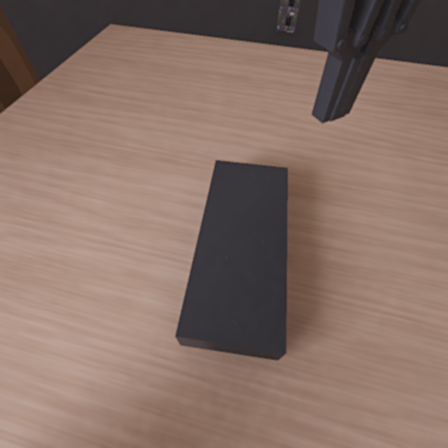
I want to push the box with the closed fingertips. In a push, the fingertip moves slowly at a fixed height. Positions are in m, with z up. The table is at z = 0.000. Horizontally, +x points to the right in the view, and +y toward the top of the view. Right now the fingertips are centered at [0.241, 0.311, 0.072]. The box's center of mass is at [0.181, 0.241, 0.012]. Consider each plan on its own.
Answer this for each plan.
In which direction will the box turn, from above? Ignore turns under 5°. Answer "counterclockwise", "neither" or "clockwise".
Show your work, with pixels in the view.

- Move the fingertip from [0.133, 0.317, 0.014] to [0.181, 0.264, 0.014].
Center of mass: [241, 244]
Path: [184, 167] to [241, 216]
Looking along the push, its line passes 0.016 m left of the center of mass.
Pushing on the left turns it clockwise.
Answer: clockwise

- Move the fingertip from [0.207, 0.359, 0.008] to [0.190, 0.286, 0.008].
Center of mass: [241, 244]
Path: [263, 143] to [250, 200]
Looking along the push, its line passes 0.001 m right of the center of mass.
That leaves almost no lever to turn it.
Answer: neither

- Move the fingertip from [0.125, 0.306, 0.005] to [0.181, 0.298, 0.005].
Center of mass: [241, 244]
Path: [174, 183] to [238, 191]
Looking along the push, its line passes 0.056 m left of the center of mass.
Pushing on the left turns it clockwise.
Answer: clockwise

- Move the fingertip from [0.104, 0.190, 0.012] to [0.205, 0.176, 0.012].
Center of mass: [241, 244]
Path: [119, 314] to [286, 340]
Looking along the push, its line passes 0.061 m right of the center of mass.
Pushing on the right turns it counterclockwise.
Answer: counterclockwise

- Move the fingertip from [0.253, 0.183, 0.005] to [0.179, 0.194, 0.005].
Center of mass: [241, 244]
Path: [360, 331] to [241, 313]
Looking along the push, its line passes 0.047 m left of the center of mass.
Pushing on the left turns it clockwise.
Answer: clockwise

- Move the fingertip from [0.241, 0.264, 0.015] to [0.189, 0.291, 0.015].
Center of mass: [241, 244]
Path: [319, 216] to [249, 189]
Looking along the push, its line passes 0.048 m right of the center of mass.
Pushing on the right turns it counterclockwise.
Answer: counterclockwise
